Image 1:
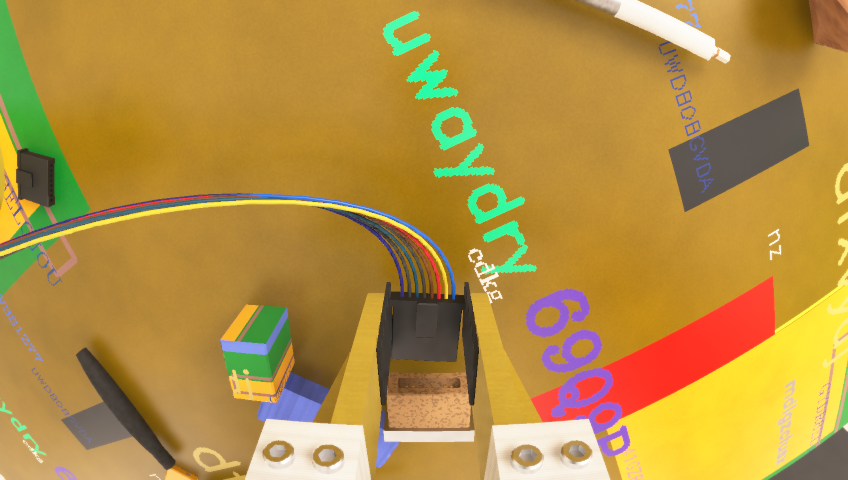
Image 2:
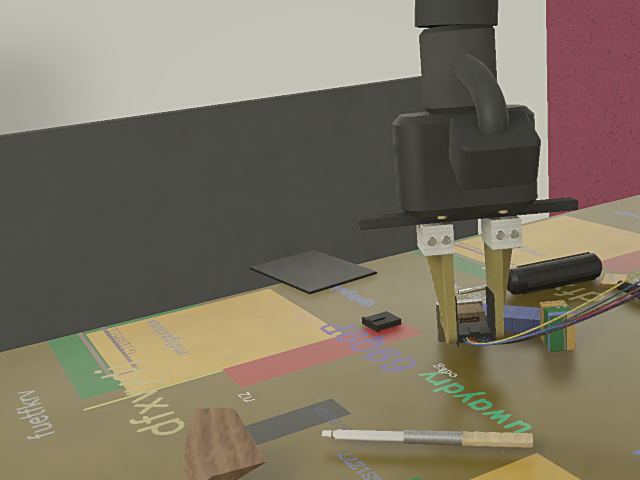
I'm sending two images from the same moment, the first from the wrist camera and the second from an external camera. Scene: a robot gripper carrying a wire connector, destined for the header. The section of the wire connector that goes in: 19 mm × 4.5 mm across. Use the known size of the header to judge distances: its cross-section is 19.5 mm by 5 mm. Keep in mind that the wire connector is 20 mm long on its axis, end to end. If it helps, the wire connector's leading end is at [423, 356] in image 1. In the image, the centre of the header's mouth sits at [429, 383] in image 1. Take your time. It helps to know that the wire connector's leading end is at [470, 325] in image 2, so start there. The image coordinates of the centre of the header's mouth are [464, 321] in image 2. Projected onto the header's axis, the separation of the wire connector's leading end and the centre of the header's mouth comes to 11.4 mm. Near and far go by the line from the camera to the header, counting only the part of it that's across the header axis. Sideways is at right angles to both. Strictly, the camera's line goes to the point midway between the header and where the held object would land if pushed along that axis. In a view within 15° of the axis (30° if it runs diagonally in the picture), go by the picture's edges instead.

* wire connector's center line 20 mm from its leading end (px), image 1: [427, 297]

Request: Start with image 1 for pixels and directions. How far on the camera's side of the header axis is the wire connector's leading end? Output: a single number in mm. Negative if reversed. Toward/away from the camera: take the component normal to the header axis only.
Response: 1.8

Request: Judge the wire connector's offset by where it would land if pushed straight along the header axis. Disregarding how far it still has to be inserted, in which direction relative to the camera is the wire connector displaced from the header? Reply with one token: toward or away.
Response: toward

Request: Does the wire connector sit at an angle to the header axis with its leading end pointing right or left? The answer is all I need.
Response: left
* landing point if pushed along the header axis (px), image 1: [424, 386]
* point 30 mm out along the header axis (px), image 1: [429, 298]
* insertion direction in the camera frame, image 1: [0.00, 0.94, 0.35]
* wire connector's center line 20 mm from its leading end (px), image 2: [475, 337]
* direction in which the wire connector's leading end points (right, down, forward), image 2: [0.03, -0.26, 0.96]
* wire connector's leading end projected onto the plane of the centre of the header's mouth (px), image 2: [466, 318]
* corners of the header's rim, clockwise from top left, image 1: [398, 378], [459, 378], [460, 387], [397, 387]
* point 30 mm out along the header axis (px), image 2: [474, 340]
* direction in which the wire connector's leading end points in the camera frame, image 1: [-0.06, 0.93, 0.36]
